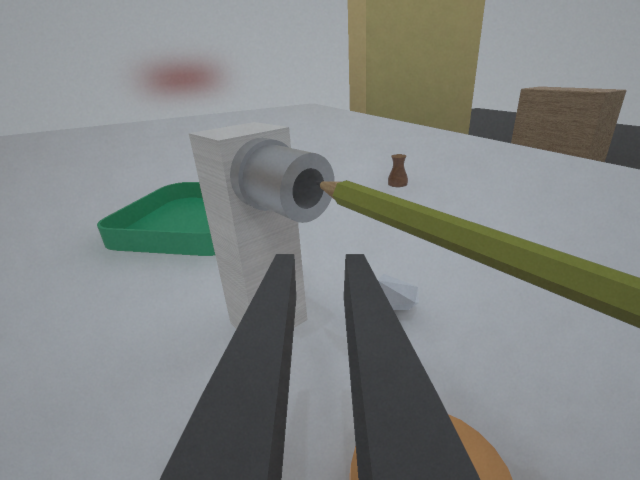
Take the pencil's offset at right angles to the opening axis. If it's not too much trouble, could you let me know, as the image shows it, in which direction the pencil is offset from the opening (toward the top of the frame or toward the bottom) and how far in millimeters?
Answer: Toward the top of the frame, 3 mm
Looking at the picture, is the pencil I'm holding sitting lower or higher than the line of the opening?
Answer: higher
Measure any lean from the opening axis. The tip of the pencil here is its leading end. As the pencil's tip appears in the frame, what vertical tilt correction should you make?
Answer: Tip tilted down
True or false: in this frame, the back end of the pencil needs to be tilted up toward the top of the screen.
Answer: True
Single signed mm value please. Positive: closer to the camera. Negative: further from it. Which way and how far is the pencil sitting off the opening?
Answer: 2
